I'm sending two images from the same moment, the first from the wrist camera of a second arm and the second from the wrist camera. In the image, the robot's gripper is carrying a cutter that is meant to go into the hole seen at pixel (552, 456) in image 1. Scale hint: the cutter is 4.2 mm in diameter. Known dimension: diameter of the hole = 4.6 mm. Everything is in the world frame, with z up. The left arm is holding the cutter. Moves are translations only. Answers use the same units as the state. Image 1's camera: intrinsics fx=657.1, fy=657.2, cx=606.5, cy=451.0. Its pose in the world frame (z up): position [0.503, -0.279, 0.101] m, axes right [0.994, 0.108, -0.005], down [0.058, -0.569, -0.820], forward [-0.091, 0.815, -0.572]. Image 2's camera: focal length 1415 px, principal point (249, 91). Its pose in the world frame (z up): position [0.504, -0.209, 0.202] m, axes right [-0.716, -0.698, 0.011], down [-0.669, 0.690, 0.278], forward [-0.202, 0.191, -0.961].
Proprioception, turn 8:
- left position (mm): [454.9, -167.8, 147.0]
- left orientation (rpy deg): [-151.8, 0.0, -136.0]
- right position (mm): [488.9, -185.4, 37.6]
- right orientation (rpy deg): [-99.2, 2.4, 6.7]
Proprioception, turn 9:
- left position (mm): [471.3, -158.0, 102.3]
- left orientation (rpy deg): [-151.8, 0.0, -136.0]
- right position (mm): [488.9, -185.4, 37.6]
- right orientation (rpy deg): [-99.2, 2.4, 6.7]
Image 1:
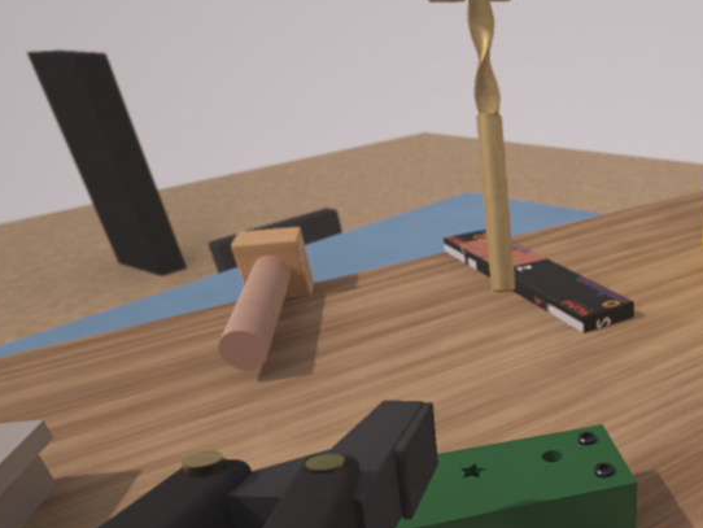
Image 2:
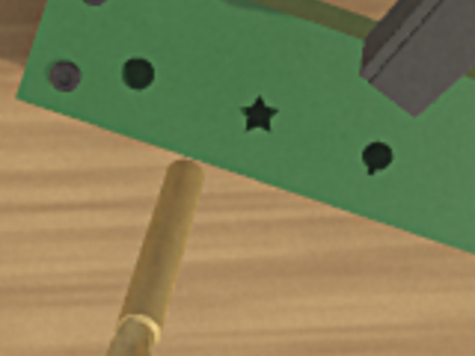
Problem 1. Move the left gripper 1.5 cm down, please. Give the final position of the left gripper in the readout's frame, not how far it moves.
[471.3, -158.0, 87.3]
